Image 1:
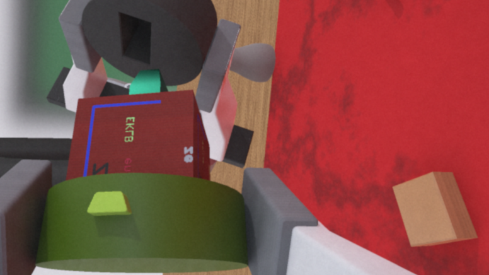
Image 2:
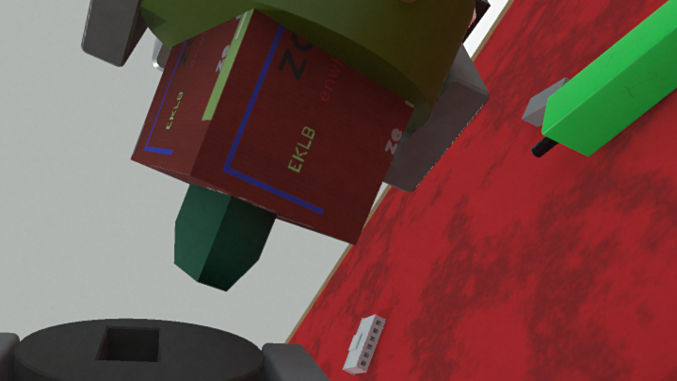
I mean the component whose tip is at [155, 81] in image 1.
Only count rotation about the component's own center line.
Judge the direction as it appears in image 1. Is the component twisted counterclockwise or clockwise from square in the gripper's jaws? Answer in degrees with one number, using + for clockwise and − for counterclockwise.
-15.5
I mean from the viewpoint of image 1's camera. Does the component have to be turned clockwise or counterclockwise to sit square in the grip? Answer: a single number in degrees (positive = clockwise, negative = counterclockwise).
+15.5
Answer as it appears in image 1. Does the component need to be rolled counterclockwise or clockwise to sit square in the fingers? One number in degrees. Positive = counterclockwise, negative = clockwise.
-15.5
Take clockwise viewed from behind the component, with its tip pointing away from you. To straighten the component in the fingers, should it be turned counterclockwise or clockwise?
clockwise
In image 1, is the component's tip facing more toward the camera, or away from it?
away
